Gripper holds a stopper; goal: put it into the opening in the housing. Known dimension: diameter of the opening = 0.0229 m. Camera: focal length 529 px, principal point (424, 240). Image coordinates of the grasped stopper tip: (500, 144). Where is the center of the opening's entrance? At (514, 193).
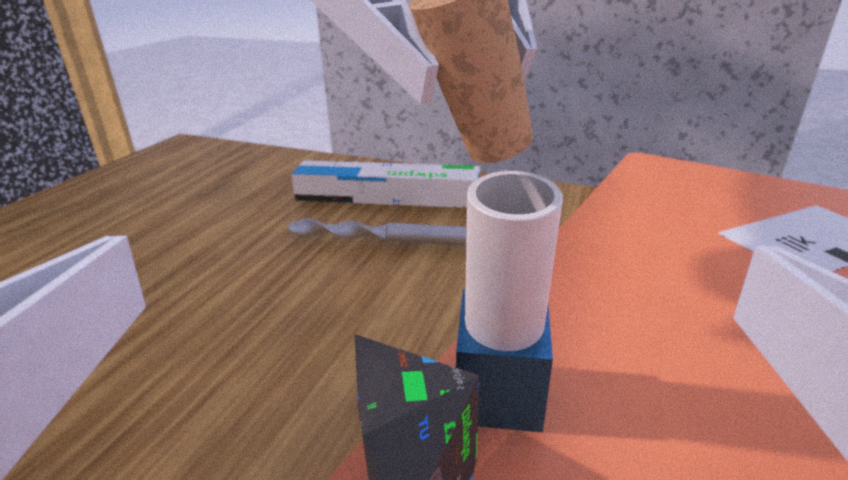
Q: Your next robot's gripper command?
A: Swing the stopper's rear end 17.3° right and 3.7° to the far side, pivoting on its tip. Move the stopper 5.0 mm right and 4.5 mm to the near side. Then push it straight in.
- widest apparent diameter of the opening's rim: 79 px
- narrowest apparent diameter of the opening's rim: 40 px
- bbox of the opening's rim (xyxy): [475, 174, 554, 214]
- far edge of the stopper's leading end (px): (501, 129)
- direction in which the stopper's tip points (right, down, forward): [0.33, 0.75, 0.57]
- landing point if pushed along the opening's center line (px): (498, 184)
